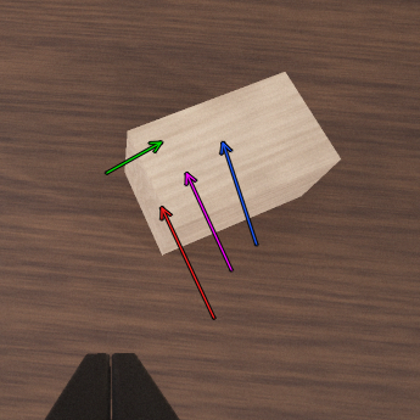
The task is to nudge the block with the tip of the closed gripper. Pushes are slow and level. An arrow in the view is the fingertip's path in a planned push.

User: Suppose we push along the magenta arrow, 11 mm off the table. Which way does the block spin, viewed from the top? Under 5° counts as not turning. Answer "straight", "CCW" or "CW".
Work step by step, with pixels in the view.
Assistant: The push goes from (231, 270) to (186, 173).
In the view, it goes mostly up.
The center of mass is at (221, 166). Projected to the push's height, it's at (215, 177).
The push's line passes left of the center of mass.
Pushing up, left of the center of mass, turns it clockwise.
Answer: CW
